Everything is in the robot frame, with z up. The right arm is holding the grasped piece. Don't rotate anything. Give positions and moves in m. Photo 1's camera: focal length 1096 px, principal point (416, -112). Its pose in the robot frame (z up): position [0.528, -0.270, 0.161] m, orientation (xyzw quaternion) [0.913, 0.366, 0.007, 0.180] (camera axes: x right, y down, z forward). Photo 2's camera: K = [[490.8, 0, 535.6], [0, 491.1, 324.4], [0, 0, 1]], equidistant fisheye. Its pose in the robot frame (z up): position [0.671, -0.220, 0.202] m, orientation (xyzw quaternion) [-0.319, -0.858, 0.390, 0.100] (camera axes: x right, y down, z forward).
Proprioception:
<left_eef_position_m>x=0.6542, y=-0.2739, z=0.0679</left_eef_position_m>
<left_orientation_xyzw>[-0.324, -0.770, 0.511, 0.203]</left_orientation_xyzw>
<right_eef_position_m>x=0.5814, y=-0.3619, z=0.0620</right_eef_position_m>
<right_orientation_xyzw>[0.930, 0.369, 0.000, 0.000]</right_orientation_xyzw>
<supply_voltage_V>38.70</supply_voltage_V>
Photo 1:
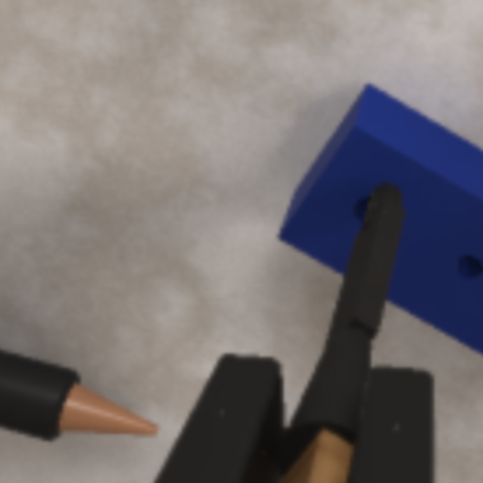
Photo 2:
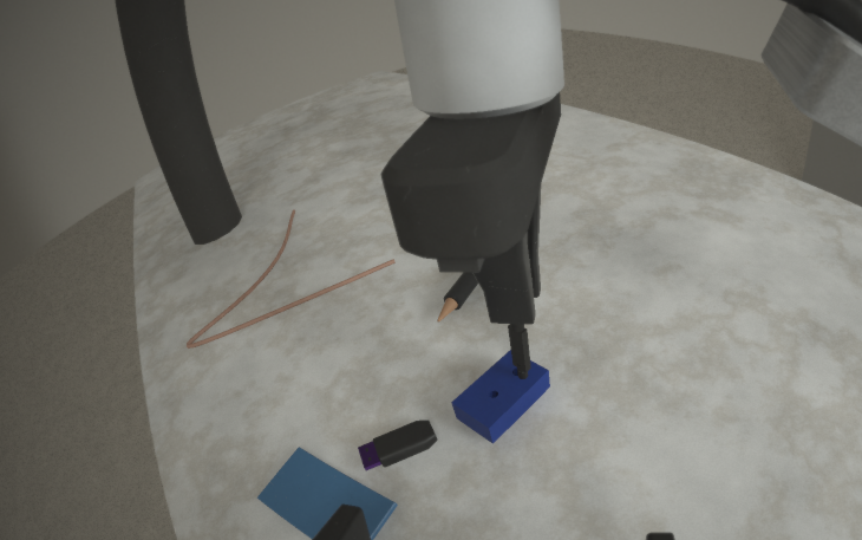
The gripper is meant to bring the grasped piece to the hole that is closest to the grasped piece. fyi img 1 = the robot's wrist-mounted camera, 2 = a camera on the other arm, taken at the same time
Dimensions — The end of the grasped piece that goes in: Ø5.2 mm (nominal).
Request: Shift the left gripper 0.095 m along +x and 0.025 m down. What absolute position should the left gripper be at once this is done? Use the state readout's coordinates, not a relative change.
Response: x=0.7492, y=-0.2739, z=0.0429
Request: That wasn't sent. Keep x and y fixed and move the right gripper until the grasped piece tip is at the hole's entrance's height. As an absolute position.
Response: x=0.5814, y=-0.3619, z=0.0618
